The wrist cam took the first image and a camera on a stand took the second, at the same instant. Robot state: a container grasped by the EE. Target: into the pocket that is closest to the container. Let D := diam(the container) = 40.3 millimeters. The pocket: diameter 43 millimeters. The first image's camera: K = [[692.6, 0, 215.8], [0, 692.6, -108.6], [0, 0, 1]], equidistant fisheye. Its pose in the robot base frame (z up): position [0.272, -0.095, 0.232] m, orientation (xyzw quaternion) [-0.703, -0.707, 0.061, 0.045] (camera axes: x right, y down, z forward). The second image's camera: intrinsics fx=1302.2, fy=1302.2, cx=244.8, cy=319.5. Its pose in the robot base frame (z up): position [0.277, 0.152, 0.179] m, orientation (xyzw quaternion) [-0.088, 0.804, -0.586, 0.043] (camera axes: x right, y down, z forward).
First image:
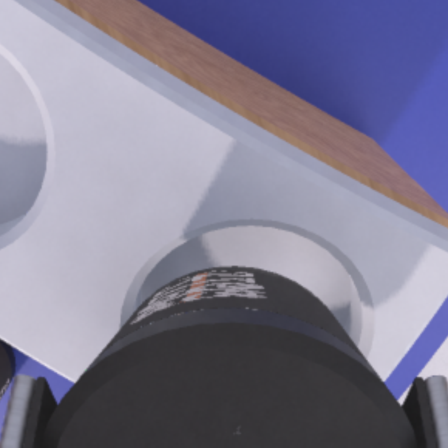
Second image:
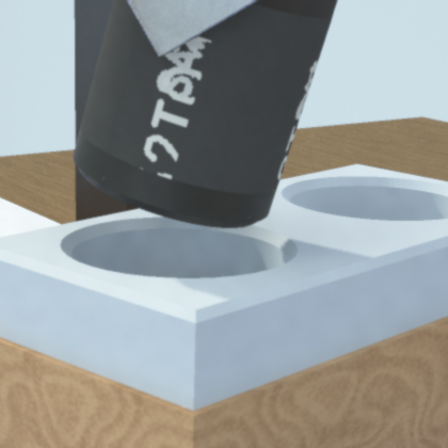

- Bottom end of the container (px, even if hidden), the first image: (232,373)
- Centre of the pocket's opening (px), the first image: (247,333)
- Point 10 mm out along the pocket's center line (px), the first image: (249,359)
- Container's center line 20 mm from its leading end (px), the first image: (231,408)
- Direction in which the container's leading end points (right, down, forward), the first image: [0.03, 0.40, 0.91]
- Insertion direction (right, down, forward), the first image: [0.02, 0.15, 0.99]
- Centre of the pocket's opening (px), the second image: (179,245)
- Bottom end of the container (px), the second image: (169,192)
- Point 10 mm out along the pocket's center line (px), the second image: (180,195)
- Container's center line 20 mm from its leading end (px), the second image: (197,95)
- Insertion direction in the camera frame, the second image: [-0.03, 0.95, 0.31]
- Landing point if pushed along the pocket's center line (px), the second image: (168,240)
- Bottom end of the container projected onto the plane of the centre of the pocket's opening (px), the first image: (232,347)
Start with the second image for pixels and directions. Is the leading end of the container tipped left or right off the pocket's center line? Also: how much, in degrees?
15° left
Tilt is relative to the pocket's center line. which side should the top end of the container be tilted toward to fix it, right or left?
left
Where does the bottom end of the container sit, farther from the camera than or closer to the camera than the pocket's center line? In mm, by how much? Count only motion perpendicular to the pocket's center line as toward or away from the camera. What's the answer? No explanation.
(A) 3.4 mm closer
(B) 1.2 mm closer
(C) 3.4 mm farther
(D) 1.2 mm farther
C
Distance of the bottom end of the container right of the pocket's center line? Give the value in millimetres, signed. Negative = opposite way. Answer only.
-2.2
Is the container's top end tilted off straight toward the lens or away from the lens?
Toward the lens, 3 degrees.
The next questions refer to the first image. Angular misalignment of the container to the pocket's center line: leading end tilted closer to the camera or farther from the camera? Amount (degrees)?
15° farther
